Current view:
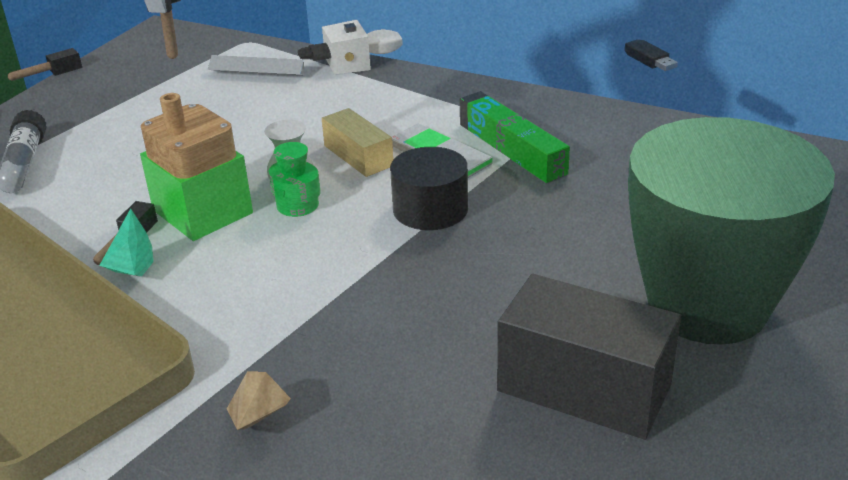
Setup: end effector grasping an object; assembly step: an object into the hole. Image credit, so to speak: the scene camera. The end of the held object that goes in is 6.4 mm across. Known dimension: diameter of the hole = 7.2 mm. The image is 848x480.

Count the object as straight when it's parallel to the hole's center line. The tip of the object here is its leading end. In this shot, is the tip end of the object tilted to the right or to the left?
It's tilted to the left.

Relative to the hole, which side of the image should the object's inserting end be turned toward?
Right

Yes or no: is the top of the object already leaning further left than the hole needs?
no

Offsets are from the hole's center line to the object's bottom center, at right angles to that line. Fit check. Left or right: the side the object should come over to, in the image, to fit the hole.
Left
